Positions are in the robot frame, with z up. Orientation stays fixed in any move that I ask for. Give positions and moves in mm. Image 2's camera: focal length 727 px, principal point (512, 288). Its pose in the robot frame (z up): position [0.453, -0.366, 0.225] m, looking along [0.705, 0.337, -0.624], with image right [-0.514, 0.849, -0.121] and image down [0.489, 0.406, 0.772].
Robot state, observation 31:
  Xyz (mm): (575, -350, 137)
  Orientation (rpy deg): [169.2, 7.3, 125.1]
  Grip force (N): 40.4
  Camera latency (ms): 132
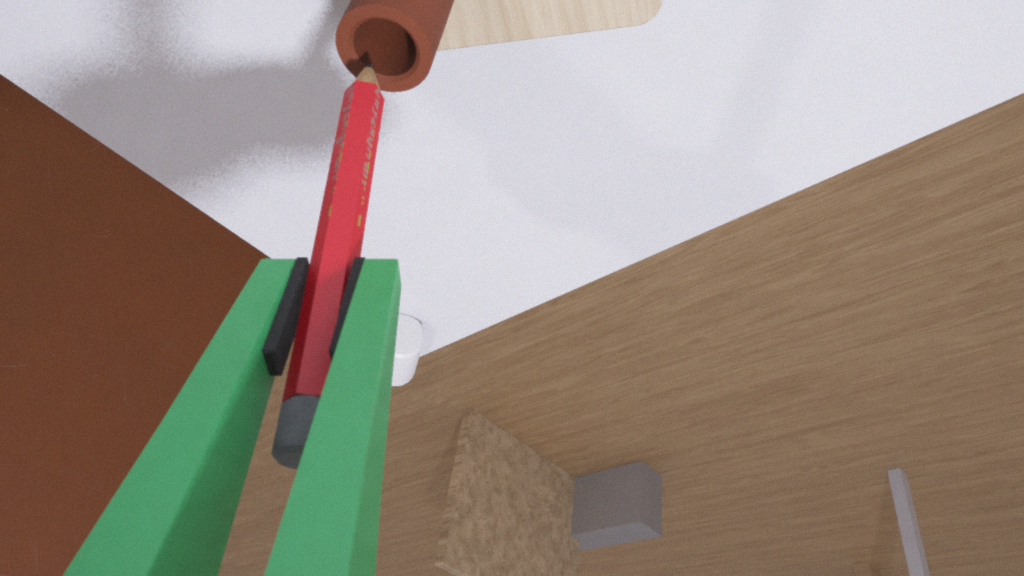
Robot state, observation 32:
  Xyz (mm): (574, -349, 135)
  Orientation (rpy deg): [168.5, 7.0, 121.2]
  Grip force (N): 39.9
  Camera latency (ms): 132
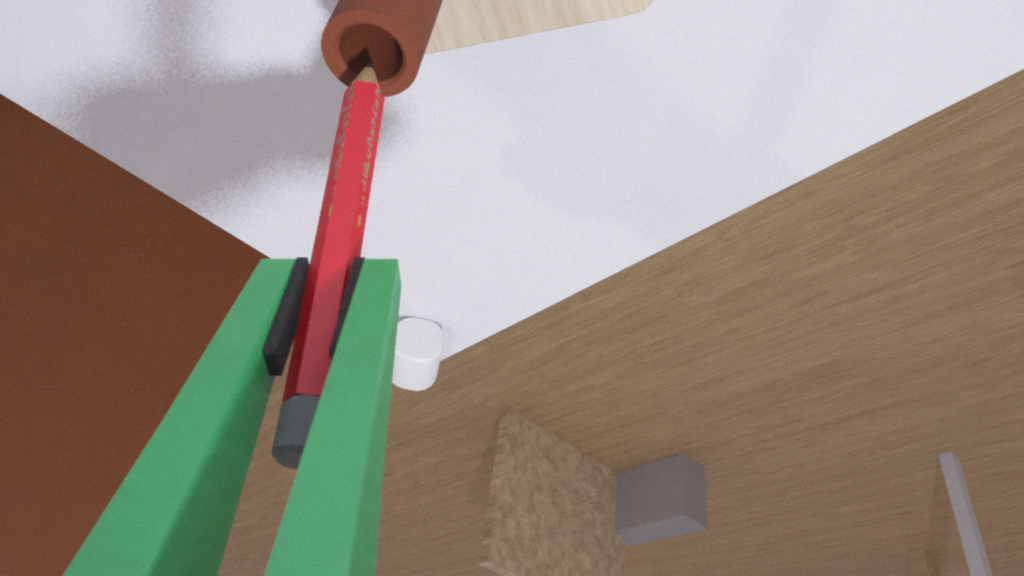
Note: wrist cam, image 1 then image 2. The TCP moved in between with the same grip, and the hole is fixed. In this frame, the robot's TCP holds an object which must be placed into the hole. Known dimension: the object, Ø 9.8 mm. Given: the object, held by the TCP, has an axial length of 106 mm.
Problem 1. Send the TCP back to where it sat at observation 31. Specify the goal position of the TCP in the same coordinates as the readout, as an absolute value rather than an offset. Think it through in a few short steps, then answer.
Now at (574, -349, 135)
Move by (1, -1, 2)
x: 574 + 1 = 575
y: -349 - 1 = -350
z: 135 + 2 = 137
Answer: (575, -350, 137)
